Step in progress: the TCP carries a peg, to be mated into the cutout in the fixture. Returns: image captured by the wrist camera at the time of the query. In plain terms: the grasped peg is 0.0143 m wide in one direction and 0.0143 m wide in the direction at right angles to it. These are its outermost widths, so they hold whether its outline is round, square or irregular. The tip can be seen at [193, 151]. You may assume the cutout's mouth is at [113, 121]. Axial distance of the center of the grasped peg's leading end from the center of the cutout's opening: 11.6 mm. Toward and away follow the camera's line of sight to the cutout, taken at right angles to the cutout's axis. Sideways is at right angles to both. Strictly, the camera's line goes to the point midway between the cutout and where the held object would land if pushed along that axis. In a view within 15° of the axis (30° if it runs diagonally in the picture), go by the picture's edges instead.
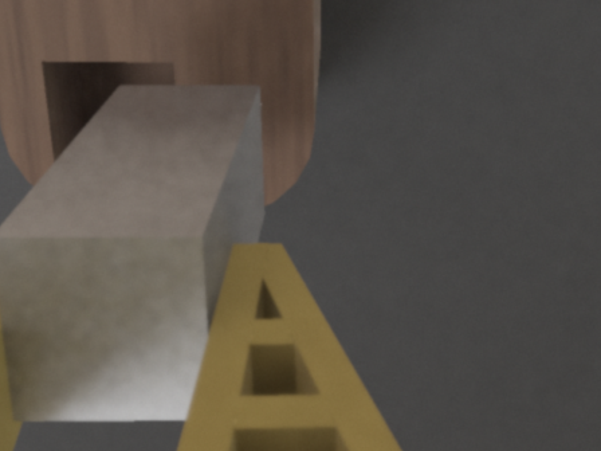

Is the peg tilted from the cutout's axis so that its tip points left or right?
right
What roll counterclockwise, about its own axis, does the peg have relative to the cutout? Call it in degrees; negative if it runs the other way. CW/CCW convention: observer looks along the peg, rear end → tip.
1
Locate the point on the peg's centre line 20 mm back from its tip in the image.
[156, 226]
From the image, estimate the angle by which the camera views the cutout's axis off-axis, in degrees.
27°
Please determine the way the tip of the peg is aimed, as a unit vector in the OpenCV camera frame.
[-0.01, -0.30, 0.95]
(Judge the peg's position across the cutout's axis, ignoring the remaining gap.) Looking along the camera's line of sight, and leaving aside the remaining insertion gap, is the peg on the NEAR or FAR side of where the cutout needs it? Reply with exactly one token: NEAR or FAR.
NEAR
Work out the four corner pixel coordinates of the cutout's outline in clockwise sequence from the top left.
[41, 61], [173, 62], [181, 178], [55, 178]
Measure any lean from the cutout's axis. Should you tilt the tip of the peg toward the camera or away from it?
toward
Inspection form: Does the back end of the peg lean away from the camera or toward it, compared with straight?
The back end leans 6° toward the camera.
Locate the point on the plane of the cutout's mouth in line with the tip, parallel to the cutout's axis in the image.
[207, 106]
